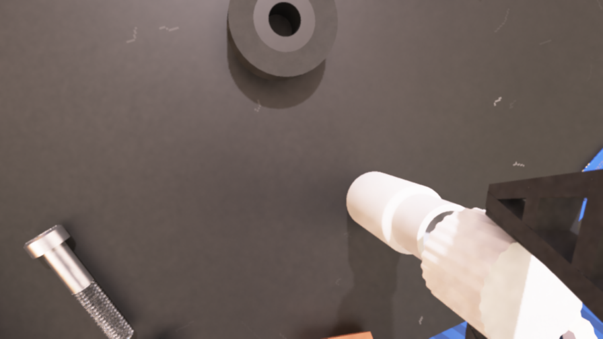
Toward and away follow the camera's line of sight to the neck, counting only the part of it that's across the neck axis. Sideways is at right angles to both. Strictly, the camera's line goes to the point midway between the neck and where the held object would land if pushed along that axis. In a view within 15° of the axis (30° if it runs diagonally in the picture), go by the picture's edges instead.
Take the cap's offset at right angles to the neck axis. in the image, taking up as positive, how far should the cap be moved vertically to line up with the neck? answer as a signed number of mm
+2 mm
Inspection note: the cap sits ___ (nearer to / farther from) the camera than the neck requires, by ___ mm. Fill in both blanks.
Nearer to, 4 mm
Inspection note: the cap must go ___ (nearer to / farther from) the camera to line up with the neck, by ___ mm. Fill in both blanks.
Farther from, 4 mm
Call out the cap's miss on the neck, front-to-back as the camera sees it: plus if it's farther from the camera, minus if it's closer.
-4 mm
